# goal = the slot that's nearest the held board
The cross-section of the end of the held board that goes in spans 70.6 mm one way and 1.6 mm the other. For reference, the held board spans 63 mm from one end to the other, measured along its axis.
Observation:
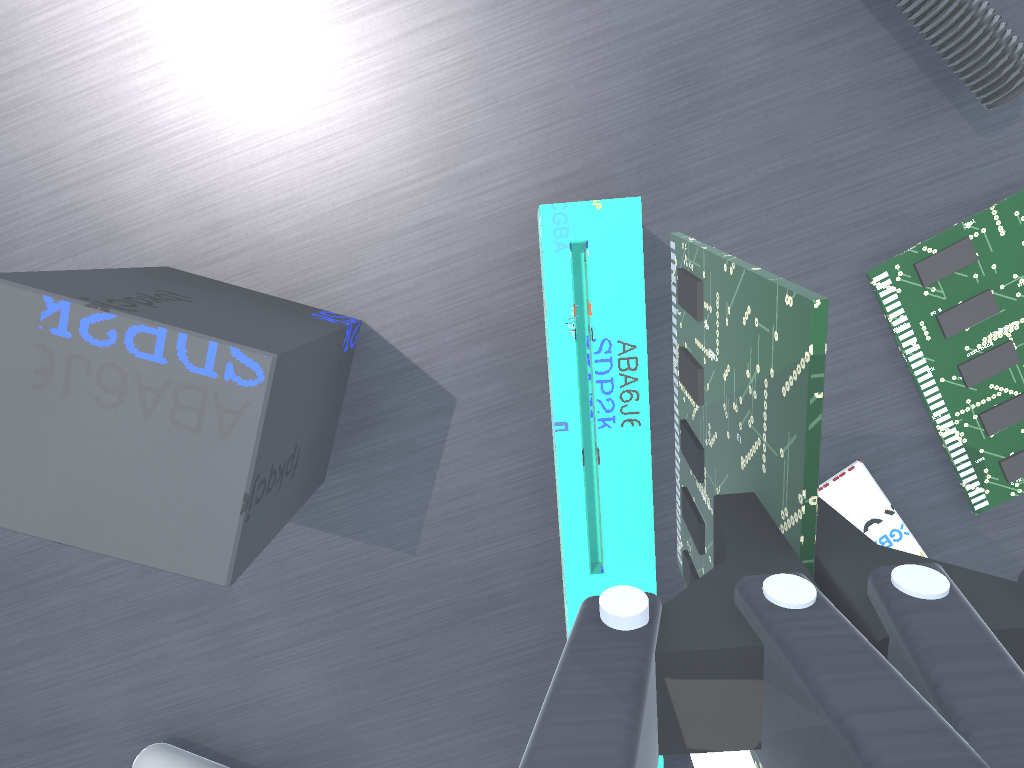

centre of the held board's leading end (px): (678, 411)
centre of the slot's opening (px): (588, 417)
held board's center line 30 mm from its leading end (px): (720, 480)
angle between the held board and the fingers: 0.0°
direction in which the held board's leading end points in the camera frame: [0.02, -0.32, 0.95]
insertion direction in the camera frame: [0.02, -0.20, 0.98]
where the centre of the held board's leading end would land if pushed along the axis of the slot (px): (672, 405)

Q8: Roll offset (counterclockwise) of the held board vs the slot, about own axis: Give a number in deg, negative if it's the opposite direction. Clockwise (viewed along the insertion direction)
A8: 1.0

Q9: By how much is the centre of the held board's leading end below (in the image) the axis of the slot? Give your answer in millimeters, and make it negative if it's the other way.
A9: -2.7

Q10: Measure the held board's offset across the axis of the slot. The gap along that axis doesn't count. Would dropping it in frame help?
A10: Yes

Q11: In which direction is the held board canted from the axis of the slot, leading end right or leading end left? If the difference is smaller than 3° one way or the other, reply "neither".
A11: neither

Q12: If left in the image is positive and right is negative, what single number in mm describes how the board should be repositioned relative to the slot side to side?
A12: +17.3 mm

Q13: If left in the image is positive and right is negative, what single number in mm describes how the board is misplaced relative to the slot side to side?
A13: -17.3 mm

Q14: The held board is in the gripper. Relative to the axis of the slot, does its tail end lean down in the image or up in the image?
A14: down

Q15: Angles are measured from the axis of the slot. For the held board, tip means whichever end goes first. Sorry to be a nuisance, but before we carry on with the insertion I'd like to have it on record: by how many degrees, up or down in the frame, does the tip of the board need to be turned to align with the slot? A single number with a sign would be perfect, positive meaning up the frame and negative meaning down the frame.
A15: -7.3°
